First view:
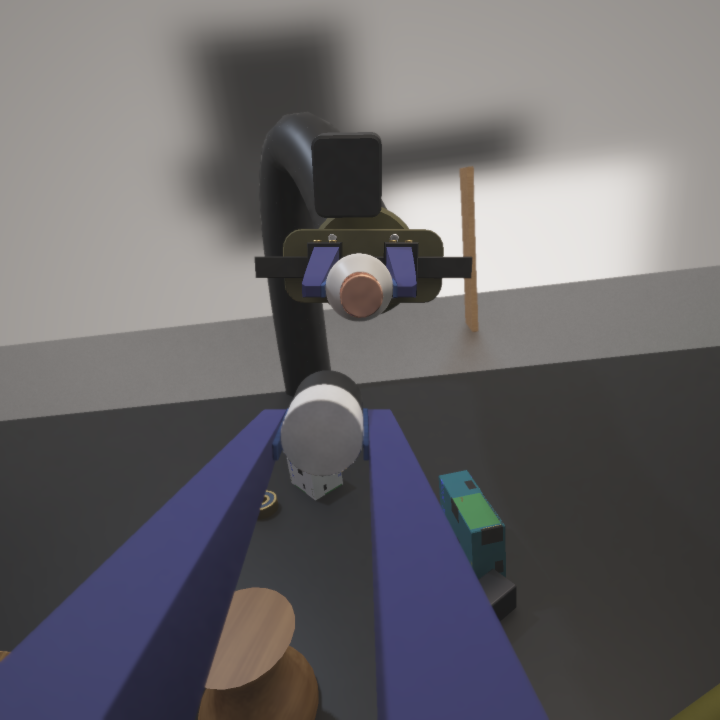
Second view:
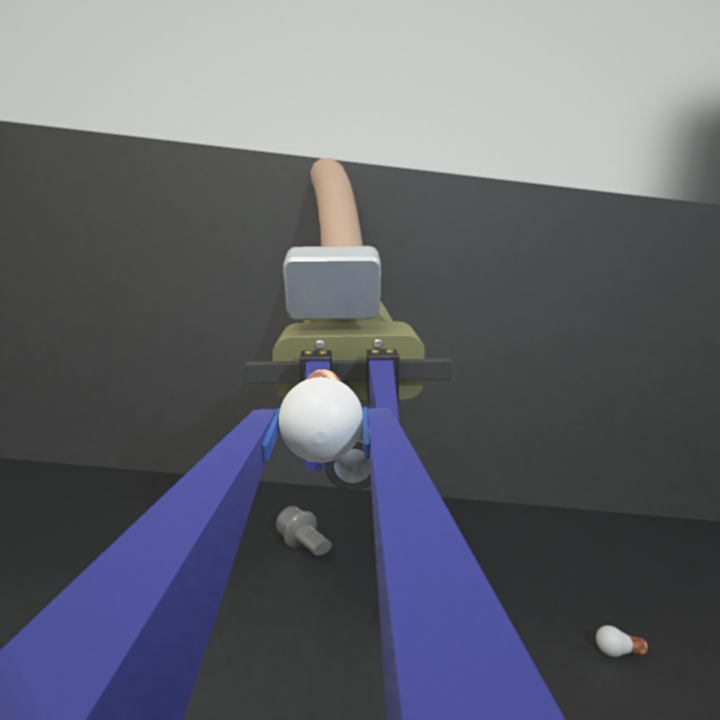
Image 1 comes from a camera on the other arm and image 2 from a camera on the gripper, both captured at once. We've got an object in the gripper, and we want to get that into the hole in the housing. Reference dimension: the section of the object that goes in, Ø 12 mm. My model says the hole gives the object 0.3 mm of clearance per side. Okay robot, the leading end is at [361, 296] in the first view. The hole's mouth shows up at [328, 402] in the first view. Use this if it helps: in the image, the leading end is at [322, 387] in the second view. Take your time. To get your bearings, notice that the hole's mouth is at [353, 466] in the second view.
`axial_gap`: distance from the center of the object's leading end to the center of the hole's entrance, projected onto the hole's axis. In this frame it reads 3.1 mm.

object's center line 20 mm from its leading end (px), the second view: [321, 411]
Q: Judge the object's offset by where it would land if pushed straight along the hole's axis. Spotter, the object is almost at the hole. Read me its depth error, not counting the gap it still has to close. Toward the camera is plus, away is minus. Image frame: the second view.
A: +28.6 mm
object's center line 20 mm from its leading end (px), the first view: [359, 289]
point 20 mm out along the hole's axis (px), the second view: [354, 498]
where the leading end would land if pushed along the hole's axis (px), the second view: [323, 384]
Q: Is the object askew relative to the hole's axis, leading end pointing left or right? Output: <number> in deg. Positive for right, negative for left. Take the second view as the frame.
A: -2
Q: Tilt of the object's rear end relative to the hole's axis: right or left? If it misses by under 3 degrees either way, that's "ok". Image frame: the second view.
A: ok
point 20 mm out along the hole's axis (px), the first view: [332, 381]
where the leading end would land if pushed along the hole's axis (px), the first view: [361, 297]
